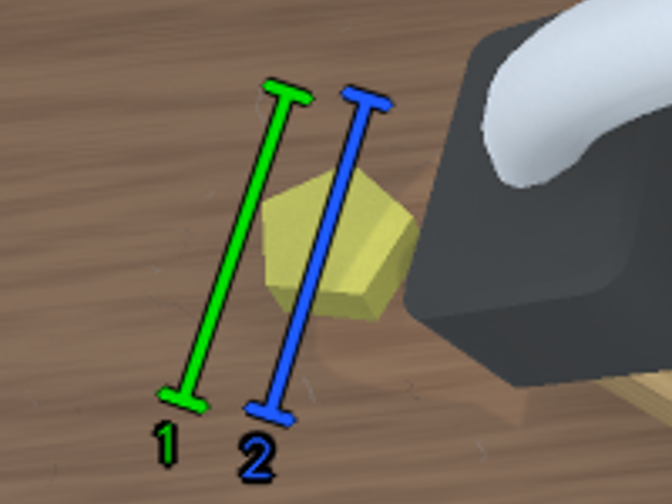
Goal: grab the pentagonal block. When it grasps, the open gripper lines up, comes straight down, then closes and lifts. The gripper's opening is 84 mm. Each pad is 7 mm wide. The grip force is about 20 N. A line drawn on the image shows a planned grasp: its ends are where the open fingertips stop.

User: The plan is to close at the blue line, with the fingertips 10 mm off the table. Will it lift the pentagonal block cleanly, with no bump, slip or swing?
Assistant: Yes
